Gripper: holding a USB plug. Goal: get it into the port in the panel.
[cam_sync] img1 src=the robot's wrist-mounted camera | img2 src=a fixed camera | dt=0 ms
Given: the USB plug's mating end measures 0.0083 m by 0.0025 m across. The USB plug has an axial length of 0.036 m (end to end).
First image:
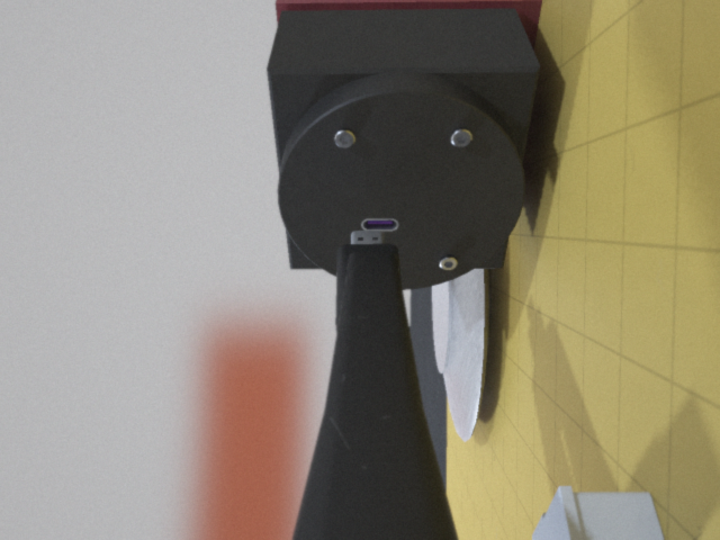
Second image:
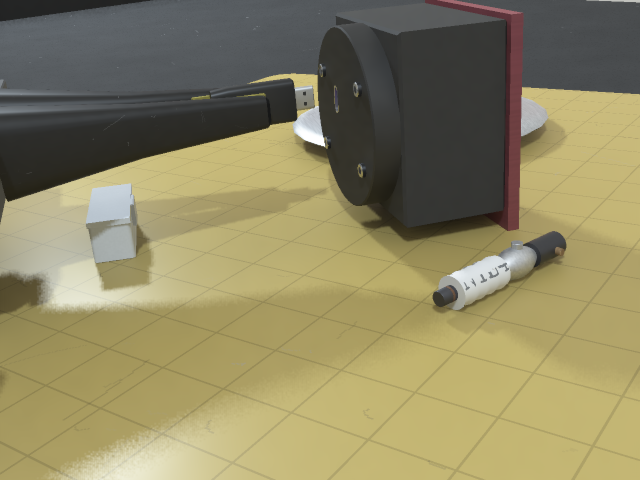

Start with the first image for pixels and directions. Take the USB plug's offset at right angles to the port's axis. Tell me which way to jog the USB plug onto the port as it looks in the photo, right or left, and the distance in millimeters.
Right, 3.2 millimeters
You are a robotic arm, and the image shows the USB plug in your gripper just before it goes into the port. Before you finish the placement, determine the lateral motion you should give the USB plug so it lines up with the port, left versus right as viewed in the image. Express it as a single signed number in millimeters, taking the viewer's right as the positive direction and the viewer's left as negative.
+3.2 mm
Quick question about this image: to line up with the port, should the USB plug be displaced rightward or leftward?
It should be displaced rightward.
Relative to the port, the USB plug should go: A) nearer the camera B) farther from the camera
B
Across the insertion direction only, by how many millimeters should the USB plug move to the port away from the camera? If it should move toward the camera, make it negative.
+5.1 mm
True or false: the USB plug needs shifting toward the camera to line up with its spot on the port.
False
